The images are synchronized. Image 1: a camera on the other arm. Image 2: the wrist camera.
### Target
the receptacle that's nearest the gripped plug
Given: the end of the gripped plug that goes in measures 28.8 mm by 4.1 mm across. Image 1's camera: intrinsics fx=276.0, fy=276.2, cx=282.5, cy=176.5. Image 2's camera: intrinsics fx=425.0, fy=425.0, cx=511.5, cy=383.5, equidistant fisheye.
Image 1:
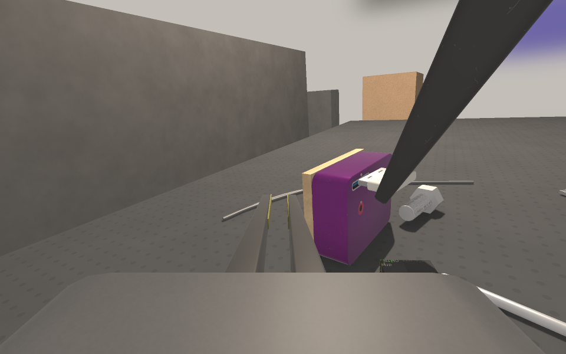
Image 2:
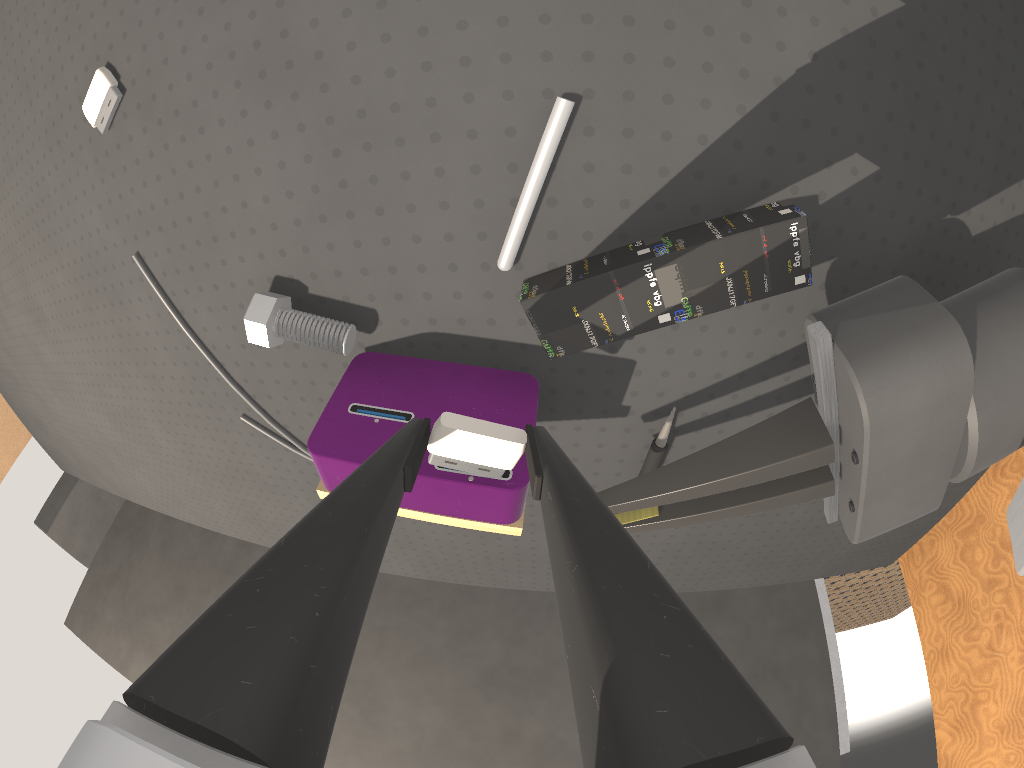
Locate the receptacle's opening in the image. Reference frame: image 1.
[361, 181]
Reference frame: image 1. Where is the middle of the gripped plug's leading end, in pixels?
[370, 175]
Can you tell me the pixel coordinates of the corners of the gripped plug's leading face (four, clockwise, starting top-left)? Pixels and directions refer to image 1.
[357, 180], [382, 167], [382, 172], [357, 185]
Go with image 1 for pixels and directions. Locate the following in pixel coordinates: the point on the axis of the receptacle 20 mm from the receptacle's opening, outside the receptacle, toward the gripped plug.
[388, 185]
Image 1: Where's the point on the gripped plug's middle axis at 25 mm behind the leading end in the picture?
[402, 182]
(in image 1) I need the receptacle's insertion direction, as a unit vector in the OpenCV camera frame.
[-0.78, -0.12, 0.61]
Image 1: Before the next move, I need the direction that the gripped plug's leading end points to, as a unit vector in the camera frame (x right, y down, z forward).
[-0.60, -0.16, 0.79]
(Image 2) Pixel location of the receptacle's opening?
[473, 468]
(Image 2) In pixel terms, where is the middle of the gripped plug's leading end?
[465, 467]
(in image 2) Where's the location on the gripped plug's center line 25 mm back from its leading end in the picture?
[484, 429]
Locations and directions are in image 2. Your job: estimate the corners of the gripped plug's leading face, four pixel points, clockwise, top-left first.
[428, 454], [501, 470], [501, 479], [427, 463]
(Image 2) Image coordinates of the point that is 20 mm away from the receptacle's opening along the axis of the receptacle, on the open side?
[474, 436]
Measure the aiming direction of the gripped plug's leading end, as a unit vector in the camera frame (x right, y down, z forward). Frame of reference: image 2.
[-0.34, 0.65, 0.68]
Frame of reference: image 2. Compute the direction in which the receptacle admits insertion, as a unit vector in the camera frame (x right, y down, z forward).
[-0.09, 0.73, 0.68]
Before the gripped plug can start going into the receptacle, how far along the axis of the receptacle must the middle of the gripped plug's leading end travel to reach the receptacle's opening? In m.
0.0059 m
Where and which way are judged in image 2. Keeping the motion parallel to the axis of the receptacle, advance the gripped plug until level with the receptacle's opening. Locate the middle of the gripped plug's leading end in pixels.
[465, 476]
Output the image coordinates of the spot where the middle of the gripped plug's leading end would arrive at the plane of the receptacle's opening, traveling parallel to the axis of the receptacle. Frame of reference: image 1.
[362, 174]
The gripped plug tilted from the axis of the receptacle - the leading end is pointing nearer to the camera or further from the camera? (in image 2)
Further
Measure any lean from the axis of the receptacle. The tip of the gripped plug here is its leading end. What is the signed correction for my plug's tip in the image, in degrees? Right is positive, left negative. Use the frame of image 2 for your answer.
14°
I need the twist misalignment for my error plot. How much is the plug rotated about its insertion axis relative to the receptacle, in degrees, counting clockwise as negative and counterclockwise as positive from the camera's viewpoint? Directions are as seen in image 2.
6°
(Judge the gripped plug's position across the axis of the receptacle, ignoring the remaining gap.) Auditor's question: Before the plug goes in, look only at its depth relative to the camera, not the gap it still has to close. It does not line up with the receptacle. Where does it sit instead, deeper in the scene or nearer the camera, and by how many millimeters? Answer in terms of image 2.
Nearer the camera, 3.7 mm
